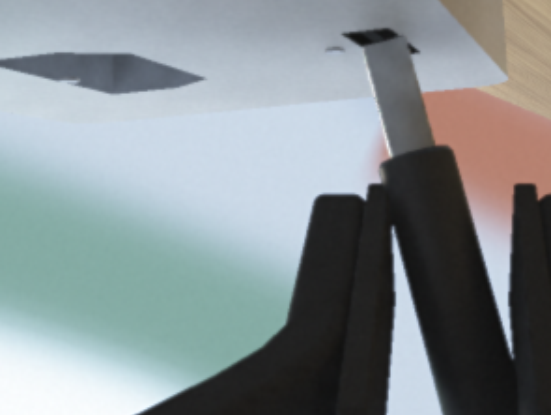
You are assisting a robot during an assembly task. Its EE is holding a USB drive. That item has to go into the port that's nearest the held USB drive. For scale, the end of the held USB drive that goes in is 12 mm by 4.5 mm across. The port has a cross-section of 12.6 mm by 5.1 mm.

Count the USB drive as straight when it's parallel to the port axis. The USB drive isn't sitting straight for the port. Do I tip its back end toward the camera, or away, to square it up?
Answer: Away

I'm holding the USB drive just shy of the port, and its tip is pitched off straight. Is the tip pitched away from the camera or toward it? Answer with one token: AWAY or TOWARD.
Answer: AWAY

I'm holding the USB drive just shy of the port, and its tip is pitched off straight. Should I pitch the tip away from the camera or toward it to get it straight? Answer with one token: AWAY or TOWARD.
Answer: TOWARD

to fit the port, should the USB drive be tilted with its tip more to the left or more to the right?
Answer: right

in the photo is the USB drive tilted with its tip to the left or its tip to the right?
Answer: left

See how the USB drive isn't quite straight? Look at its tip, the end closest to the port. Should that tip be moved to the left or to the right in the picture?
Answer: Right

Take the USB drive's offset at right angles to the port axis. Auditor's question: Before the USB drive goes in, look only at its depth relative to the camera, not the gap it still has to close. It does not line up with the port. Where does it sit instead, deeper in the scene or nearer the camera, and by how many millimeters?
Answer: Deeper in the scene, 2 mm

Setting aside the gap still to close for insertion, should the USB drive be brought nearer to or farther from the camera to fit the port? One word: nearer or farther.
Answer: nearer
